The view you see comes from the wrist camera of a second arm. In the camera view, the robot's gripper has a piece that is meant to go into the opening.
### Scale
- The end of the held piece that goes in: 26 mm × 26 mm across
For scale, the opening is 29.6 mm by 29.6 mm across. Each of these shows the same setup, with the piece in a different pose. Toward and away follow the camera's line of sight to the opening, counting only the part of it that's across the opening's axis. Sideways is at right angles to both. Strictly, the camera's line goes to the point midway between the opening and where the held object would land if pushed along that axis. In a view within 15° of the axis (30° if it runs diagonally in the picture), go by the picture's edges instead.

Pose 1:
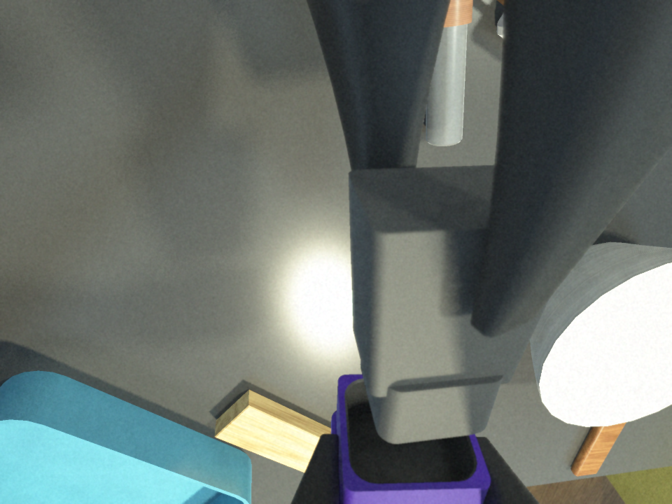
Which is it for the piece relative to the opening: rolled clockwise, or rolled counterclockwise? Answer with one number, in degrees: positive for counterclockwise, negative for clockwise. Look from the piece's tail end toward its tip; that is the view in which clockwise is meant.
6

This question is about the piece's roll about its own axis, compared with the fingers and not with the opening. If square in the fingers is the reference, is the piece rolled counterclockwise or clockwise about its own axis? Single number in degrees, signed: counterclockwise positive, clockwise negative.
-20
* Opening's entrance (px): [406, 424]
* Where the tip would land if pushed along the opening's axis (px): [413, 421]
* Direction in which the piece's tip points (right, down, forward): [-0.02, 0.84, 0.54]

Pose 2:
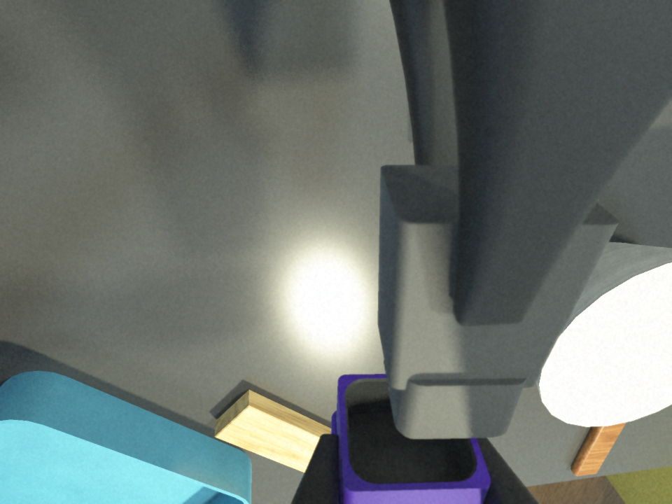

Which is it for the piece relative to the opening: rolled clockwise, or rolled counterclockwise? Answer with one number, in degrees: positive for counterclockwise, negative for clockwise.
0

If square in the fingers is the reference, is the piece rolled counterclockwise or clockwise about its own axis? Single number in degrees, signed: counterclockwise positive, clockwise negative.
0
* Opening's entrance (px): [406, 424]
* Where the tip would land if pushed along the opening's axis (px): [434, 421]
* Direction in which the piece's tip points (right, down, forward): [-0.03, 0.85, 0.53]

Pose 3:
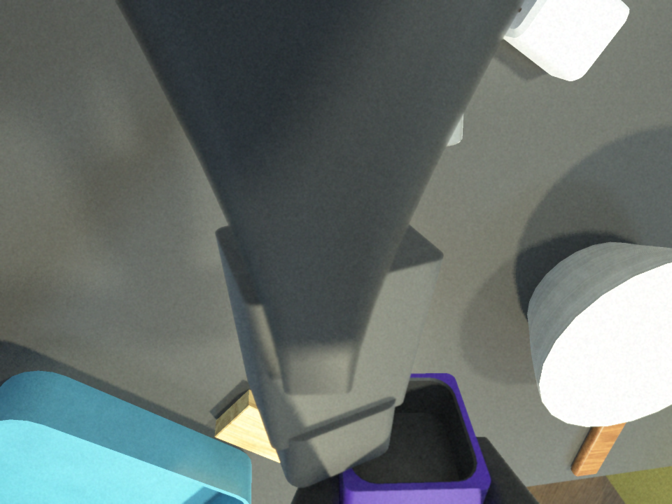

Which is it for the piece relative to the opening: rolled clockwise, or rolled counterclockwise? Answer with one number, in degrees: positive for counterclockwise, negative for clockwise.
22

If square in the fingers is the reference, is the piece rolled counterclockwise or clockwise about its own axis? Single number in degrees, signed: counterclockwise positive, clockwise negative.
22
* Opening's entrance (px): [406, 424]
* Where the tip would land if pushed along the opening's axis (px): [323, 431]
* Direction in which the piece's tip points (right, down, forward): [-0.03, 0.84, 0.54]

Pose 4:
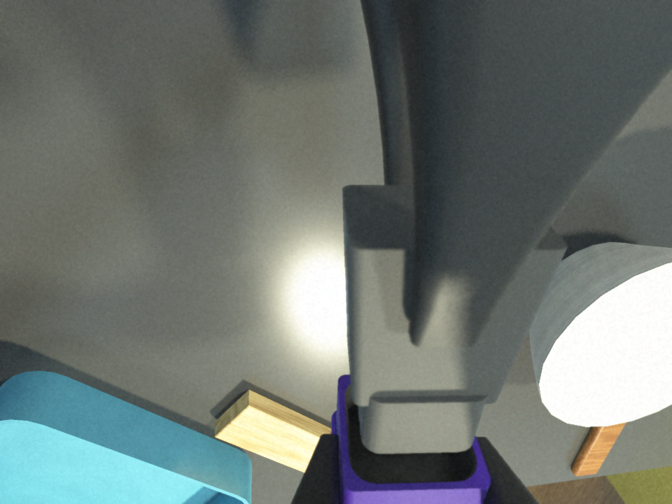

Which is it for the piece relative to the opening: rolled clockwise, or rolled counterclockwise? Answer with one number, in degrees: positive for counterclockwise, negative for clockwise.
0

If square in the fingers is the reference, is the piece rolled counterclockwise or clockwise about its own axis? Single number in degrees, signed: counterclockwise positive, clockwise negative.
0
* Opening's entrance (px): [406, 424]
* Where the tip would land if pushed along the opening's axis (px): [406, 424]
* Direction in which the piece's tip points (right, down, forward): [-0.03, 0.85, 0.53]

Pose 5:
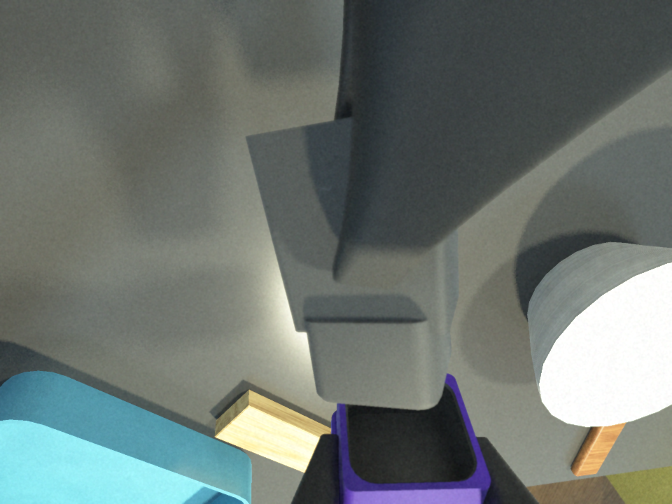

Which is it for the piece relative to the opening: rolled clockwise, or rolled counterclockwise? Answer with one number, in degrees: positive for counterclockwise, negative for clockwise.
-22

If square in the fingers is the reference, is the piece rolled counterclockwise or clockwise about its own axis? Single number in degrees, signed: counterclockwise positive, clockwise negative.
-15
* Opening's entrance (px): [406, 424]
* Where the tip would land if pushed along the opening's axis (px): [379, 438]
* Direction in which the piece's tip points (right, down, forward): [0.14, 0.96, 0.23]

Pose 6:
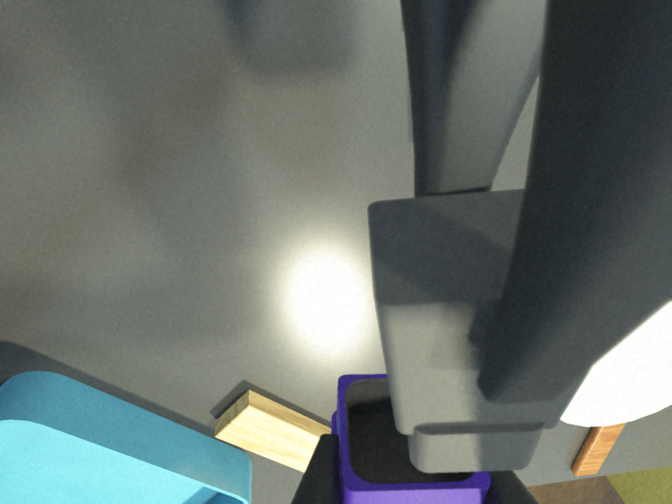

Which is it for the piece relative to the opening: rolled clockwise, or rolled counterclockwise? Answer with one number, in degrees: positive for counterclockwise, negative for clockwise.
-4

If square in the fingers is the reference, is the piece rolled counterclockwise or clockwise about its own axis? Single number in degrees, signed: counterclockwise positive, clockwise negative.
-10
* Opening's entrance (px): [406, 424]
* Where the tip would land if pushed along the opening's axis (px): [452, 443]
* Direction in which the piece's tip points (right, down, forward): [0.11, 0.76, 0.65]

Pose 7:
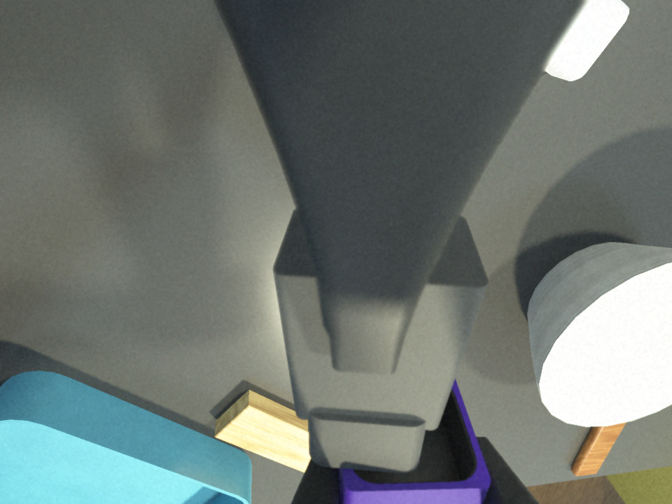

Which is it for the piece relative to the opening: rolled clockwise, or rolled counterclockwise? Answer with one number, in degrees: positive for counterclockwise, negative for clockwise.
-7

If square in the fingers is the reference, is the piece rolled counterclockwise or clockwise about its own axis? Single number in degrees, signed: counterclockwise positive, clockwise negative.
0
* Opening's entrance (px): [406, 424]
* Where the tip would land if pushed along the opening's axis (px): [363, 426]
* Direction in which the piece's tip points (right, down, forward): [-0.02, 0.84, 0.54]

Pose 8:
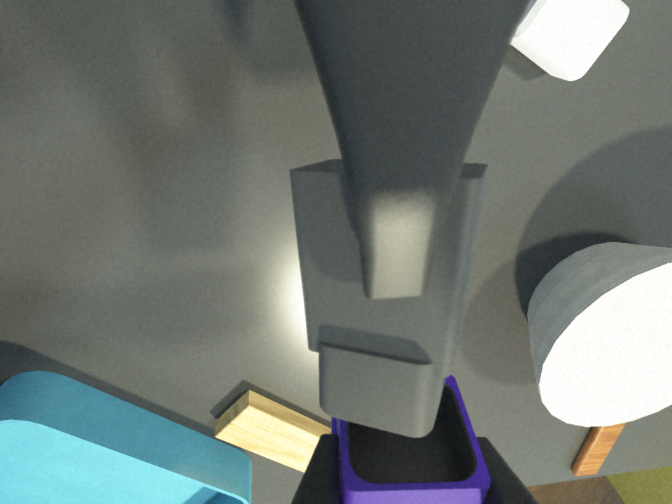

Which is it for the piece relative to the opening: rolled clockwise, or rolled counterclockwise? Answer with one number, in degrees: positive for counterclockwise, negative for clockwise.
-24

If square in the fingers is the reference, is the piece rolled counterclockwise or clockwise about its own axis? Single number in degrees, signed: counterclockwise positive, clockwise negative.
-24
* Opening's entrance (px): [406, 424]
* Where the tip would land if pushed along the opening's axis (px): [380, 426]
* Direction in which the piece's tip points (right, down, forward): [0.00, 0.95, 0.30]
